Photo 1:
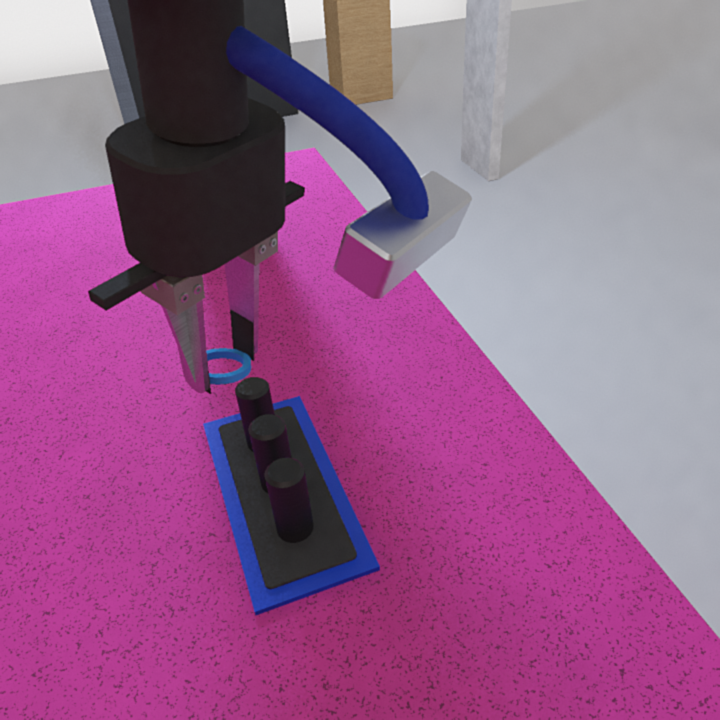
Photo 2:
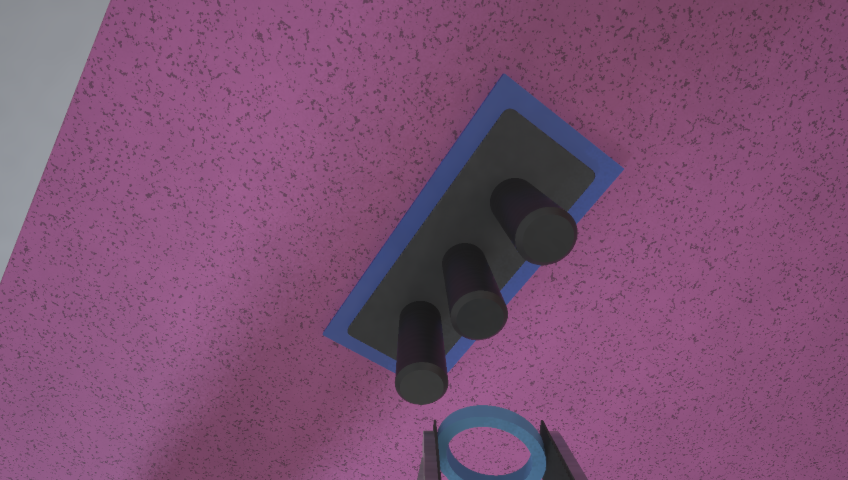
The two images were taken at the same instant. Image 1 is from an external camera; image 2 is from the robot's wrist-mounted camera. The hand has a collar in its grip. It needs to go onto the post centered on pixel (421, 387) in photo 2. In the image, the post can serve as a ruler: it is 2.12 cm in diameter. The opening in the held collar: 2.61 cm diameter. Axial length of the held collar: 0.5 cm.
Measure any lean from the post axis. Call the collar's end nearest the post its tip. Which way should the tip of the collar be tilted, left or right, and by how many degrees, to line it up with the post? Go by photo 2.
Left, 11 degrees
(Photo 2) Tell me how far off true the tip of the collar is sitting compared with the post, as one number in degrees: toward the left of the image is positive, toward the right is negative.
-11°
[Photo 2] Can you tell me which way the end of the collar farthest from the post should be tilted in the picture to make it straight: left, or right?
Right
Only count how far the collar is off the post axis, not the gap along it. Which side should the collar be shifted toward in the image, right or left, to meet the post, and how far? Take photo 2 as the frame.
Left, 21.0 mm
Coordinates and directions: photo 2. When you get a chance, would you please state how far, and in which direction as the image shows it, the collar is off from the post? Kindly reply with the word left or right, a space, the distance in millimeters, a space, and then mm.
right 21.0 mm
